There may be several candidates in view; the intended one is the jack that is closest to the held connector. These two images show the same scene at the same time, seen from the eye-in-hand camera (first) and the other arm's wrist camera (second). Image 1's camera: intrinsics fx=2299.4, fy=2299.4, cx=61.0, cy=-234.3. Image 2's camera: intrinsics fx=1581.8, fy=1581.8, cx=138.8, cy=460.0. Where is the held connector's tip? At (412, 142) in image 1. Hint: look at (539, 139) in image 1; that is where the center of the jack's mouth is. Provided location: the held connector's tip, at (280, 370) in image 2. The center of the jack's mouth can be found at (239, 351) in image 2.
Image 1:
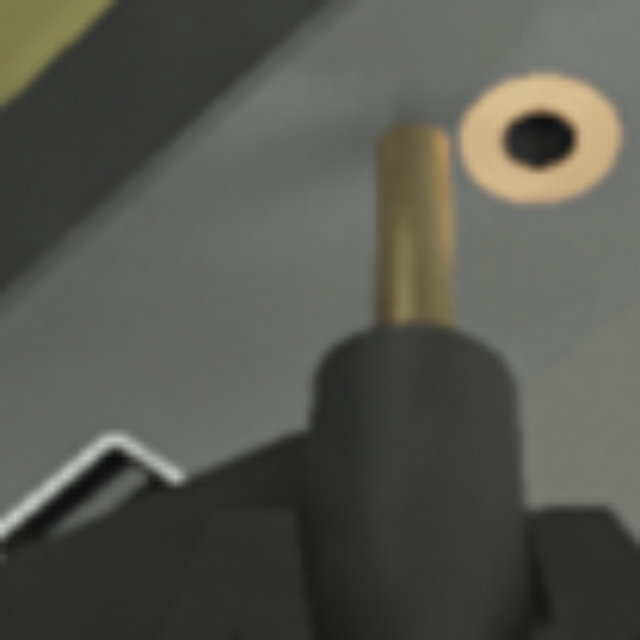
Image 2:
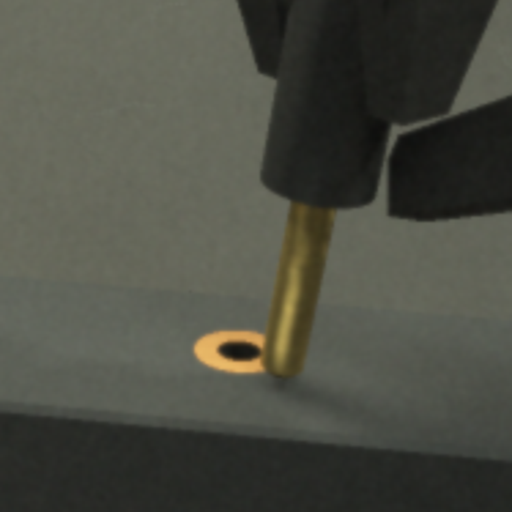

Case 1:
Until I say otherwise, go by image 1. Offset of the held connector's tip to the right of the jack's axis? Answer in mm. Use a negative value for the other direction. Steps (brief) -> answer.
Tip at (412, 142), jack at (539, 139)
Gap along the axis ≈ 1.4 mm
Pushed straight in, it lands at (410, 126)
Its miss has a component of 125.4 px left
Scale that way ≈ 18.44 px/mm
Offset = 125.4 / 18.44 = 6.8 mm
=> -6.8
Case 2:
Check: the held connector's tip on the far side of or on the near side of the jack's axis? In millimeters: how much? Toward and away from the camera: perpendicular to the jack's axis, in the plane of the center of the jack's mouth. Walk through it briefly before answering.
Image 1: tip at (412, 142), jack at (539, 139)
Image 2: tip at (280, 370), jack at (239, 351)
Let g be the gap along the axis, d the offset away from image 1's camera, and s the offset to the right in image 1
s ≈ -6.8 mm
In image 1 it looks -1.0 mm out along the axis: 0.62 g + 0.78 d + 0.03 s = -1.0
In image 2 it looks -1.5 mm out along the axis: 0.89 g + 0.34 d + 0.3 s = -1.5
Solving: g = 1.4 mm, d = -2.2 mm
=> Near side, 2.2 mm
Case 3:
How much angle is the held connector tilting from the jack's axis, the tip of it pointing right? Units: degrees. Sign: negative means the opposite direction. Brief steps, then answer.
Tip at (412, 142)
30 mm back along its center line: (415, 607)
If it were straight, that would be at (467, 576)
The difference has a component of 56.9 px left
At about 23.29 px/mm, that's 56.9 / 23.29 = 2.4 mm
Its tail end leans asin(2.4 / 30) = 5° that way, so its tip points right
=> 5
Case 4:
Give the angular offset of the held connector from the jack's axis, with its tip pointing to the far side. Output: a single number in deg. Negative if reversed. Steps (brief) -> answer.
If it were straight, the held connector would be seen about 38° from end-on
It's seen about 42° from end-on
Its tail end leans 42 - 38 = 4° to the far side, so its tip points to the near side
=> -4
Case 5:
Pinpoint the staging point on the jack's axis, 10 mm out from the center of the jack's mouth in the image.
(564, 261)
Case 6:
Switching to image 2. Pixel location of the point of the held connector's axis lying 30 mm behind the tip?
(345, 45)
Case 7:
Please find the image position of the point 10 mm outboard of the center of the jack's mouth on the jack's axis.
(246, 253)
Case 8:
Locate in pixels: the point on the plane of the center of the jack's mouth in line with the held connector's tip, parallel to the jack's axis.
(279, 384)
